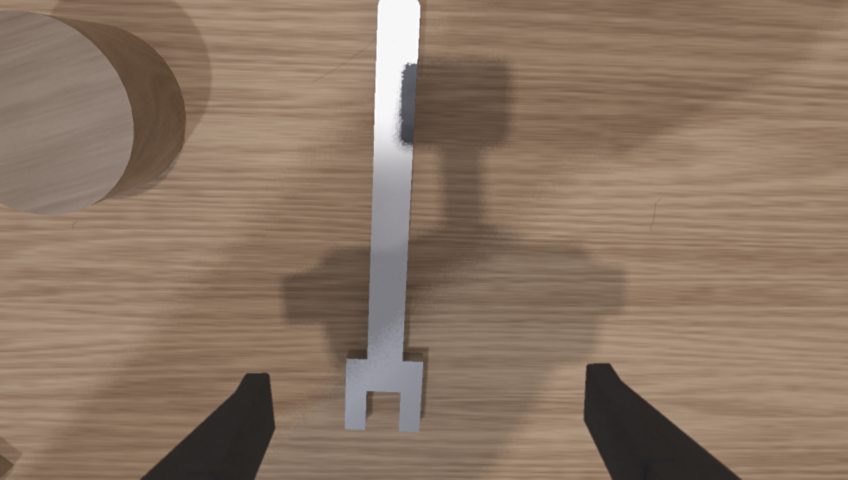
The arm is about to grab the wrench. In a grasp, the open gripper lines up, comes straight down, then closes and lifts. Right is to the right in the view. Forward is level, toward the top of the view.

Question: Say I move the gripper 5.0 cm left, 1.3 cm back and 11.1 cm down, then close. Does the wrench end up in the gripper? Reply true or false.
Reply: false

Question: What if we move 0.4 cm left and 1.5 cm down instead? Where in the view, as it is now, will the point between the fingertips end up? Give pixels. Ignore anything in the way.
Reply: [408, 362]

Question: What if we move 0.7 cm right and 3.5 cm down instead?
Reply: [454, 326]

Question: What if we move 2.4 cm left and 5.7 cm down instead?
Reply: [346, 294]

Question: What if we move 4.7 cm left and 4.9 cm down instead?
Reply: [261, 305]

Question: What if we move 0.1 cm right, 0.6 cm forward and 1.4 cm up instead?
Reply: [434, 410]

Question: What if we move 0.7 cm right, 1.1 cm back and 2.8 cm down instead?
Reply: [455, 375]

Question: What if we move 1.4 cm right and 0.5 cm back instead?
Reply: [499, 418]
